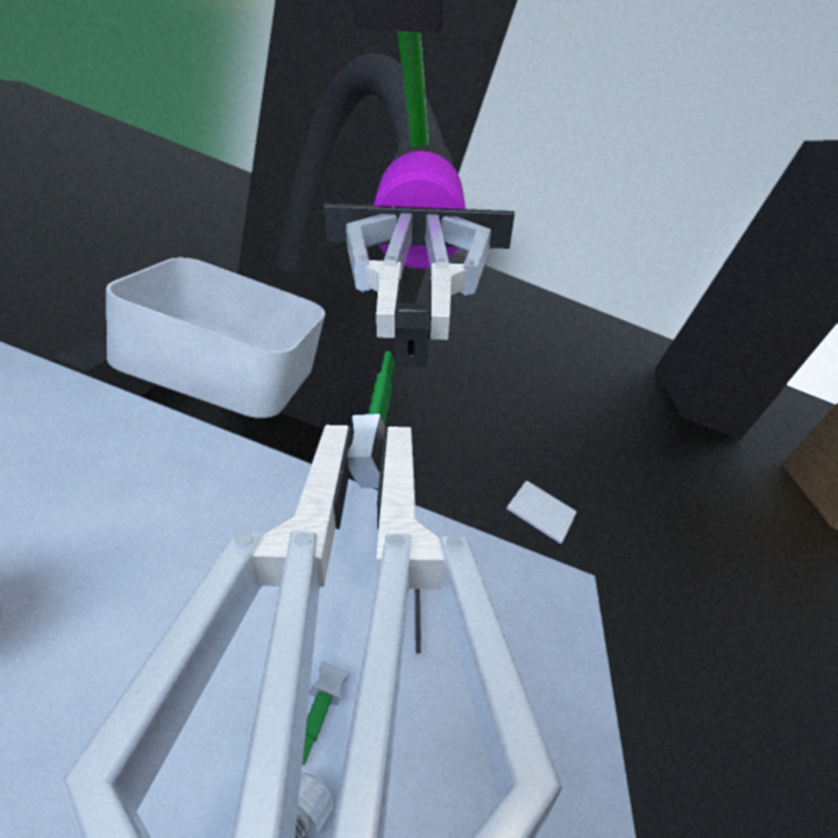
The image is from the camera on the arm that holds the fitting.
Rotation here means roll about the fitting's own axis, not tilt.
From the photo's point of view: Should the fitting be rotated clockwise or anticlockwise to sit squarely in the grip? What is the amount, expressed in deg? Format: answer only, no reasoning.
clockwise, 14°
